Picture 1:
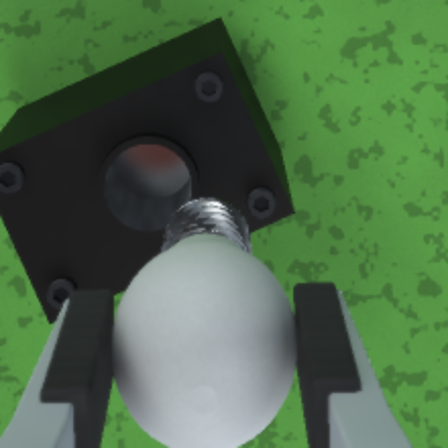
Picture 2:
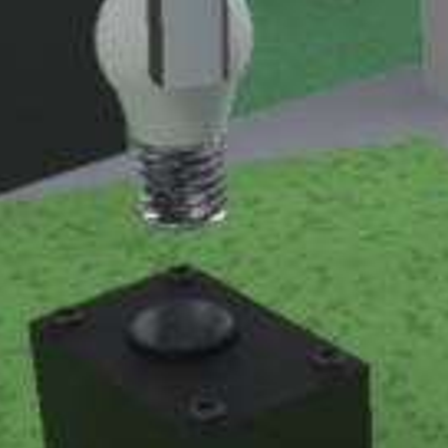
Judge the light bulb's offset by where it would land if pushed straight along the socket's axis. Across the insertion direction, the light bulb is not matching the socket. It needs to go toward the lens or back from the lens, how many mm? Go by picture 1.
Toward the lens, 2 mm.
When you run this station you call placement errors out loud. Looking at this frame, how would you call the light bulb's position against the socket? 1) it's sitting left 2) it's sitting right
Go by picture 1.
2
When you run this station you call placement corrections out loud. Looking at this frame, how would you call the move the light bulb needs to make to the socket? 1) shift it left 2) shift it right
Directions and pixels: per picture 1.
1
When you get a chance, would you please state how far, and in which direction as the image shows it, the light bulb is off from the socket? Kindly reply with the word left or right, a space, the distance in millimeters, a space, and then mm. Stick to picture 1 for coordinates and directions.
right 13 mm
